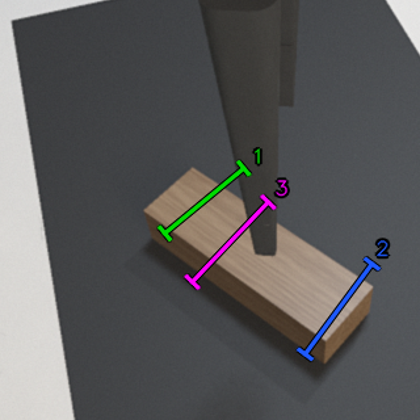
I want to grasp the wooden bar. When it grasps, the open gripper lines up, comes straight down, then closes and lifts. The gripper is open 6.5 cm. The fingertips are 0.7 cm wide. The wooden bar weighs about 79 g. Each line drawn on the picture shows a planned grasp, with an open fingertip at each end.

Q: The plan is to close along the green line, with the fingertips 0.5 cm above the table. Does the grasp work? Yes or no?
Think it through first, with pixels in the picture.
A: Open fingertips: [164, 233] and [243, 168]
Way in: a finger hits the wooden bar at [162, 214].
Answer: No
